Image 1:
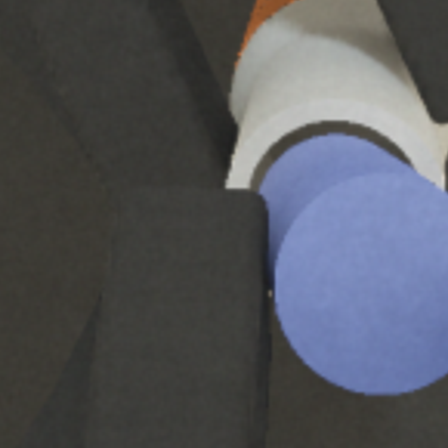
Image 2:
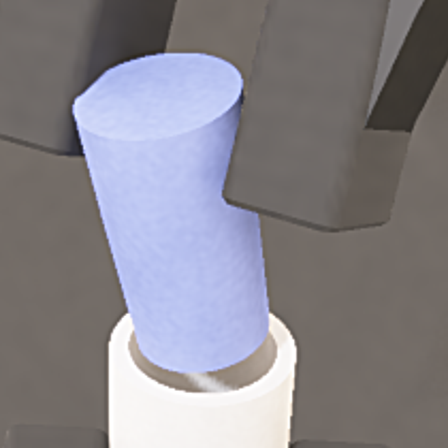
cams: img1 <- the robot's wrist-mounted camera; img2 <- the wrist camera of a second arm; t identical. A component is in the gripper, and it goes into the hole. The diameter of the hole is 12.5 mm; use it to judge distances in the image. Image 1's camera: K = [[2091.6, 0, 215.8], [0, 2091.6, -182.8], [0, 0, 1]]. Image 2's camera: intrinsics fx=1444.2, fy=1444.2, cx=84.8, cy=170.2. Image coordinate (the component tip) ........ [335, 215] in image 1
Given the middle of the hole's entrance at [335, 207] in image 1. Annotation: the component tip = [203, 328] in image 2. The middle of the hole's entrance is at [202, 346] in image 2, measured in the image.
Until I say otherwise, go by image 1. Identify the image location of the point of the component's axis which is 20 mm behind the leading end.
[377, 274]
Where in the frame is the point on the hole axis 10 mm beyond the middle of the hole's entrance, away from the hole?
[331, 252]
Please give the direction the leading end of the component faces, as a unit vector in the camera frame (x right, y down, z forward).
[-0.07, 0.01, 1.00]
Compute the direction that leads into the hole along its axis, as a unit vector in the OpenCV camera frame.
[0.08, -0.10, 0.99]
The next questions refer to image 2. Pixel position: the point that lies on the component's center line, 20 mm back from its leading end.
[163, 124]
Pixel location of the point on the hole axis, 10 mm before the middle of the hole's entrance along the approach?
[206, 246]
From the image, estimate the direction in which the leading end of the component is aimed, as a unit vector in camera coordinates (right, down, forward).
[0.19, 0.83, 0.52]
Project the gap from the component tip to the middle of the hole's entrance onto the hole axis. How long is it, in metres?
0.0019 m
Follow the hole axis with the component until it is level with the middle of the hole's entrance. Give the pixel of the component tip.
[202, 346]
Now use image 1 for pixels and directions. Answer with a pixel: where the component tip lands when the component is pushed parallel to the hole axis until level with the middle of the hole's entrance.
[335, 207]
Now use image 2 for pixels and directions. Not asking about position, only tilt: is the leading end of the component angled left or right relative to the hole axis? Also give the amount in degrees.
Right, 11°
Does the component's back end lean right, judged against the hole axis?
No
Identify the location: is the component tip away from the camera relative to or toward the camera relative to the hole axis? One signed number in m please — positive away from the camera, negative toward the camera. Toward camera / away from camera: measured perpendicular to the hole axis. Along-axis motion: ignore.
0.0000
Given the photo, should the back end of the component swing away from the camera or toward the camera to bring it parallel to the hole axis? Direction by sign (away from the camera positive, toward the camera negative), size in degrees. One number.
3
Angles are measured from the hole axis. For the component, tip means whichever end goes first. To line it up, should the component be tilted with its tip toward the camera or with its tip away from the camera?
Tilt it 3° with its tip toward the camera.
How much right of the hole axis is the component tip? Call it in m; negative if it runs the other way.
0.0000
